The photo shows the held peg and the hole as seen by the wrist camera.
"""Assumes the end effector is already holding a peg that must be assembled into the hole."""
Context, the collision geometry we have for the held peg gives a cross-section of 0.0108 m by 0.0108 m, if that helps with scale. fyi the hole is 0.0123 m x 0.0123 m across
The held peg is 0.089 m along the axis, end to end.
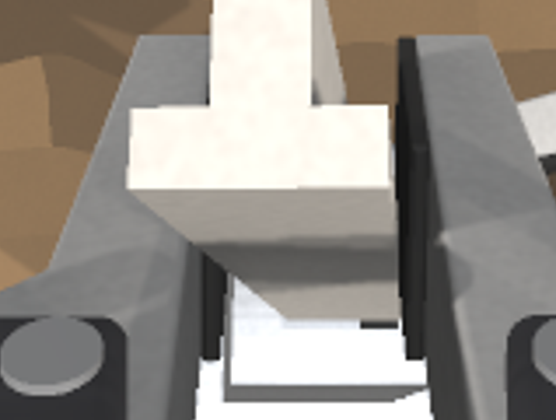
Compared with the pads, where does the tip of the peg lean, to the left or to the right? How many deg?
Right, 3.9°

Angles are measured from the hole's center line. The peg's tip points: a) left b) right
b

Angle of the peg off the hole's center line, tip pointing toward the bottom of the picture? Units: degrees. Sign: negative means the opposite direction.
-1.5

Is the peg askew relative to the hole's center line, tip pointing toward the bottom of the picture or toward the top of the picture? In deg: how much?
Up, 1.5°

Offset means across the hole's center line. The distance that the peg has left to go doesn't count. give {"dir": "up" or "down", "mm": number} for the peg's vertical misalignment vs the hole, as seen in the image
{"dir": "down", "mm": 1.5}

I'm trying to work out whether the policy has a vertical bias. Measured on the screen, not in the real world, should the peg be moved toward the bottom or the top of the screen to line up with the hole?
Top

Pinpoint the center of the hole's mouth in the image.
(339, 265)

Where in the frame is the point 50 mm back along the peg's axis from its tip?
(314, 183)

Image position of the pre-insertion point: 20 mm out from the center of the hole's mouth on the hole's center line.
(358, 239)

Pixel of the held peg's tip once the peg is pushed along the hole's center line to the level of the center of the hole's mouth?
(328, 280)

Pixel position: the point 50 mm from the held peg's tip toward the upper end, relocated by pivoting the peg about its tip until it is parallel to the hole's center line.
(413, 162)
